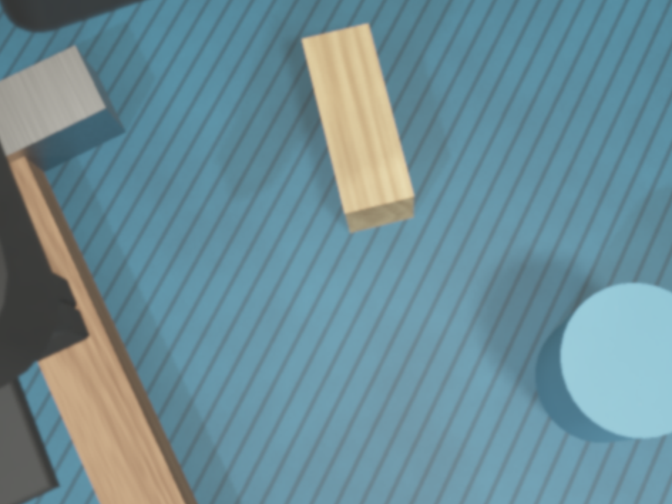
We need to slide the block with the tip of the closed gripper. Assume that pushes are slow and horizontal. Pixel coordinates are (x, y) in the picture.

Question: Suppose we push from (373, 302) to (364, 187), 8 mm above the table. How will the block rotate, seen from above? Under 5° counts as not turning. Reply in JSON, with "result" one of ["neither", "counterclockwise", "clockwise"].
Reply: {"result": "neither"}
